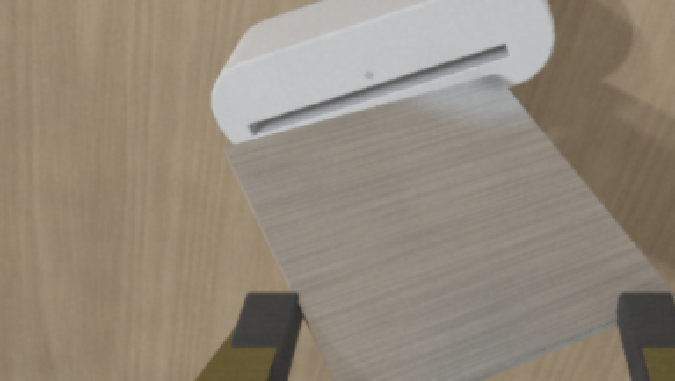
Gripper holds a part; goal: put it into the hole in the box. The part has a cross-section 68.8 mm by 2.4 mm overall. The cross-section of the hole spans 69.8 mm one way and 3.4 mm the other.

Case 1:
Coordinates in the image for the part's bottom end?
(367, 111)
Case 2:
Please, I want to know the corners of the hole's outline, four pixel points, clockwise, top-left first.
(247, 125), (506, 44), (509, 56), (253, 136)
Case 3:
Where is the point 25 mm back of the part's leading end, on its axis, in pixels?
(411, 180)
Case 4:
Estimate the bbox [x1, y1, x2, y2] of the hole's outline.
[247, 44, 509, 136]
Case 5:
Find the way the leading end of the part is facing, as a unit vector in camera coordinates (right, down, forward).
[-0.45, -0.71, 0.54]
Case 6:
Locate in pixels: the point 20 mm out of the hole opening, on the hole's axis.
(368, 126)
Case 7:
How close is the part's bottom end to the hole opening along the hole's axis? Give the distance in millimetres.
16 mm
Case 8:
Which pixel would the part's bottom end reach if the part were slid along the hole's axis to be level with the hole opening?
(372, 84)
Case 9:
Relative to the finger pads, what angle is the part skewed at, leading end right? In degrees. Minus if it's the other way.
-27
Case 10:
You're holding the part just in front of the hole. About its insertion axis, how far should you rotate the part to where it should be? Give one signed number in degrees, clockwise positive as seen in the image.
-18°
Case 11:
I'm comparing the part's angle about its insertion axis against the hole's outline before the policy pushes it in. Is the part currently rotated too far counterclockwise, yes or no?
No.
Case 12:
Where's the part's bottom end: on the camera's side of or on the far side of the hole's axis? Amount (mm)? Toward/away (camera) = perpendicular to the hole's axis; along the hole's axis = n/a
2 mm to the camera's side
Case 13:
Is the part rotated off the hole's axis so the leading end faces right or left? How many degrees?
30 deg left
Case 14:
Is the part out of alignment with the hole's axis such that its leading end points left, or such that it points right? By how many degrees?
30 deg left
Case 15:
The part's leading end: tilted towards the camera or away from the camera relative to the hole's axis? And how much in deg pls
10 deg towards
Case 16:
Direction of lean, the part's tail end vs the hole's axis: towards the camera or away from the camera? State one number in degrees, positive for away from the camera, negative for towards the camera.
+10
